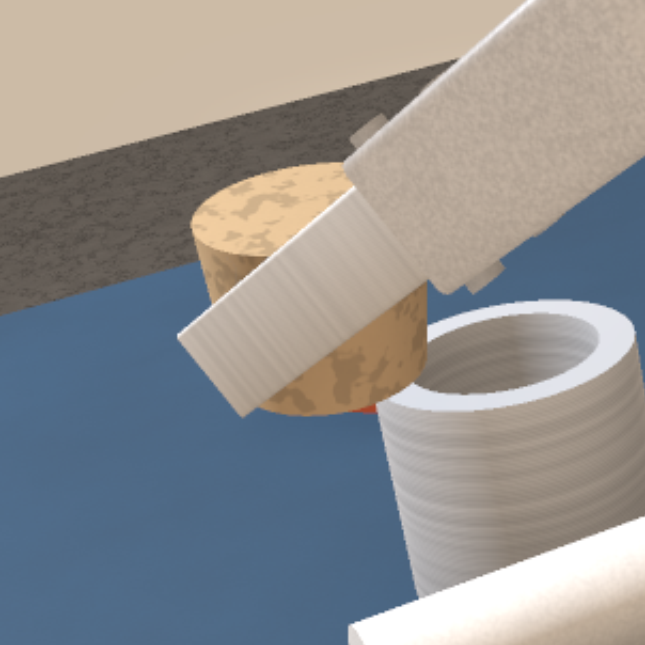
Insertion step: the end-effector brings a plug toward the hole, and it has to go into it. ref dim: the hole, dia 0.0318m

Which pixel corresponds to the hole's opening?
(502,351)
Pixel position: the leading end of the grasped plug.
(332,367)
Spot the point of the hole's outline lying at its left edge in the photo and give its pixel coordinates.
(406,372)
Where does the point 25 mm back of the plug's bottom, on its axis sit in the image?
(308,213)
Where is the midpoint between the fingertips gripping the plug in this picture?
(312,295)
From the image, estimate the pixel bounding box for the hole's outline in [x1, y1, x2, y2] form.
[406, 313, 599, 394]
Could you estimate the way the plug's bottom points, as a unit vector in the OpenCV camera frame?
[0.09, 0.91, 0.40]
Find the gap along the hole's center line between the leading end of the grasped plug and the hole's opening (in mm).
11 mm
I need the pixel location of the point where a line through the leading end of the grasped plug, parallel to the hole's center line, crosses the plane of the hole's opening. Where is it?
(347,431)
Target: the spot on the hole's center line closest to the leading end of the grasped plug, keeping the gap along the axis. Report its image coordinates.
(491,291)
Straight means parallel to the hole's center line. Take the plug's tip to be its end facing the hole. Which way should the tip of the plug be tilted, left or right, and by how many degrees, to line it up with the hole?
Right, 4 degrees
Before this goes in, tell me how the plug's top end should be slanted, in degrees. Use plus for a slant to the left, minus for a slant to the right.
+4°
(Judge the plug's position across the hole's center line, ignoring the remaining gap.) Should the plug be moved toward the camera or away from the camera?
away from the camera
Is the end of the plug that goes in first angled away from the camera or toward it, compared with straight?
away
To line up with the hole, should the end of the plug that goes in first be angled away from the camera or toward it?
toward
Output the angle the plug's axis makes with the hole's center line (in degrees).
7 degrees
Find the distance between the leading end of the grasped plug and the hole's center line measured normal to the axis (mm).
32 mm
